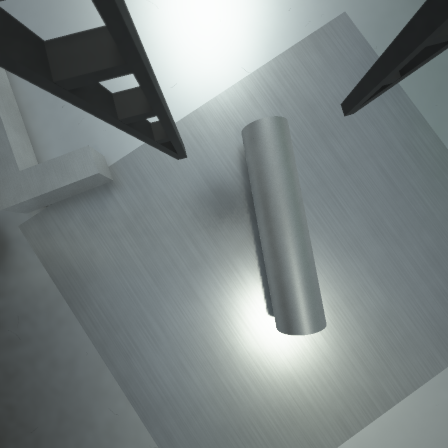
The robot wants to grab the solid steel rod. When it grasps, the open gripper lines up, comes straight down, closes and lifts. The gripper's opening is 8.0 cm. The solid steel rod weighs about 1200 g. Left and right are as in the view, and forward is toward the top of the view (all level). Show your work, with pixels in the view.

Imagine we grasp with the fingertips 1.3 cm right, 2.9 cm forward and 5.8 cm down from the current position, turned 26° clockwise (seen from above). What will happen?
Open fingertips: (215, 115) and (322, 136)
Their height above the table: 2.5 cm
Way in: clear.
The fingers overlap it by 1.1 cm from their tips.
They meet a corner or a slope.
That's too steep for friction to hold.
Answer: It slips out as the fingers close.
